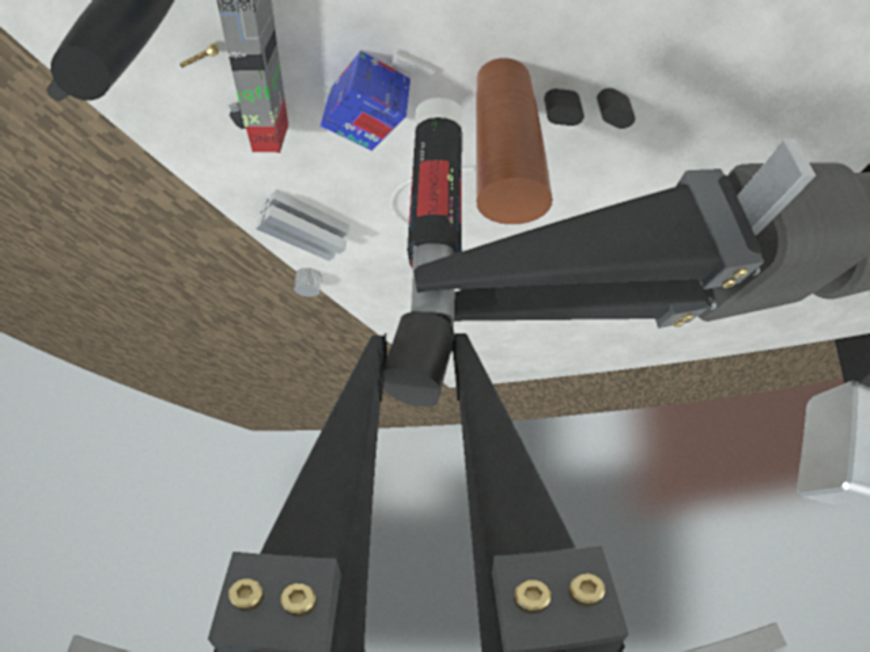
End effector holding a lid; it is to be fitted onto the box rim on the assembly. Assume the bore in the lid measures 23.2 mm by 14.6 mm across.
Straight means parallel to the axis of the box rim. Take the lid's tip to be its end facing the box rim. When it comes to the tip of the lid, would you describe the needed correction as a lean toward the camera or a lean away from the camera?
Toward
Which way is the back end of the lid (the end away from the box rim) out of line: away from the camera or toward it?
Toward it
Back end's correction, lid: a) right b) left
a
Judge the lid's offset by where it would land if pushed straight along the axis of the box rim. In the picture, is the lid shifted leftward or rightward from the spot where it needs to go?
It's shifted leftward.
